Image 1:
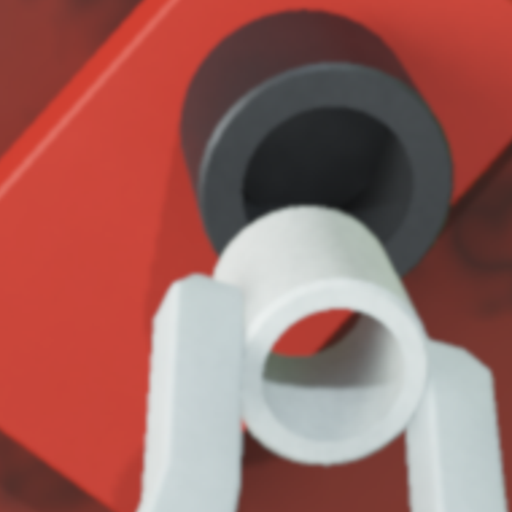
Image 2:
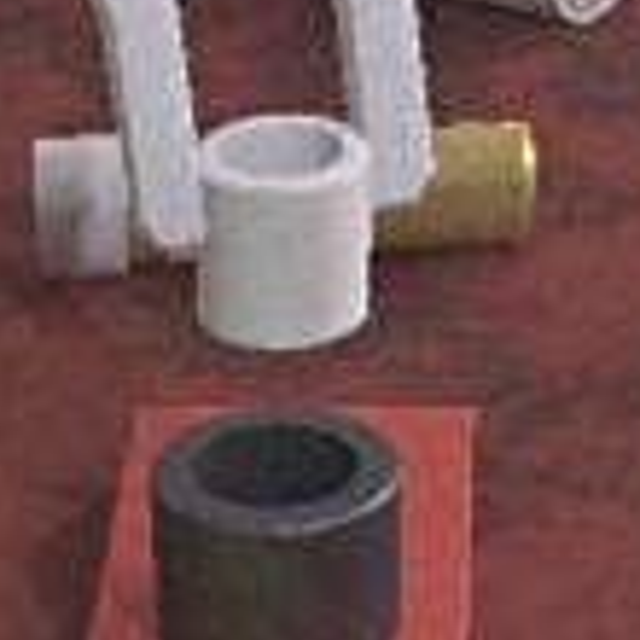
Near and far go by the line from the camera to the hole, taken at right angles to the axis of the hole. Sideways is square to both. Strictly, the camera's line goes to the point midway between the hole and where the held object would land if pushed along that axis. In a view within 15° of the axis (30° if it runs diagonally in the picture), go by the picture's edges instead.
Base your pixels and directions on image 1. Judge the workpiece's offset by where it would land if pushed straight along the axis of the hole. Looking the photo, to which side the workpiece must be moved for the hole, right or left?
Right

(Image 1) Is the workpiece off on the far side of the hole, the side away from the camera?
Yes

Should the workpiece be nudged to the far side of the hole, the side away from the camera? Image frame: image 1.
No

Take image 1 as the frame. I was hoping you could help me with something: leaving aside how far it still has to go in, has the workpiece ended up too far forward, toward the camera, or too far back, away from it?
back
